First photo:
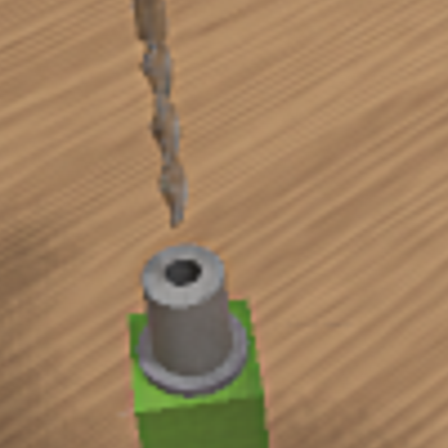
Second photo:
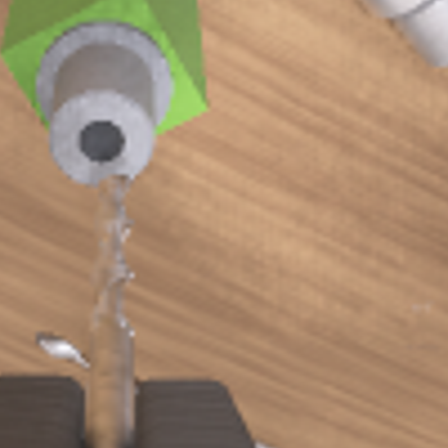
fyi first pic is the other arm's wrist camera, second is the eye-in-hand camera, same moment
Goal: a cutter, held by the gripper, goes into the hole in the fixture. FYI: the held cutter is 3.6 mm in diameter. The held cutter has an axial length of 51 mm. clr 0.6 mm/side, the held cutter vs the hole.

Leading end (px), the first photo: (177, 217)
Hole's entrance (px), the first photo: (182, 272)
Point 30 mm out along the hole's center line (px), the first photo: (158, 91)
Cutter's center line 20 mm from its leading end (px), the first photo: (160, 91)
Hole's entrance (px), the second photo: (101, 141)
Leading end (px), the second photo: (116, 182)
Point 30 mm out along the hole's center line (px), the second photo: (93, 292)
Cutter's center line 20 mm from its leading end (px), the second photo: (112, 290)
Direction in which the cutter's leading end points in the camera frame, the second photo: [-0.01, -0.38, 0.92]
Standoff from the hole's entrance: 11.5 mm
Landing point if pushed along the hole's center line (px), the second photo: (117, 131)
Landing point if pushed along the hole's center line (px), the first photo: (185, 283)
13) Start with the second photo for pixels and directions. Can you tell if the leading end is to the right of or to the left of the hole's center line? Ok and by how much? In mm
1.6 mm right
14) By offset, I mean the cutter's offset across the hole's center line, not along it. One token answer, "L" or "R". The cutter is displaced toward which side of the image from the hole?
R
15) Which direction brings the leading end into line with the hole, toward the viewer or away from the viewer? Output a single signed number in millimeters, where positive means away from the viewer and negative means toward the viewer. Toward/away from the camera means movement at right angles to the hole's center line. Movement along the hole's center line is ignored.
1.2
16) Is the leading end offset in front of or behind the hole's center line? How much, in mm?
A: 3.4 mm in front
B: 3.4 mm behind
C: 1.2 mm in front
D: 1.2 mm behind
C
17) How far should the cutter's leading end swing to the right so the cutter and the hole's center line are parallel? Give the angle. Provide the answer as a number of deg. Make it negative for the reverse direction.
0
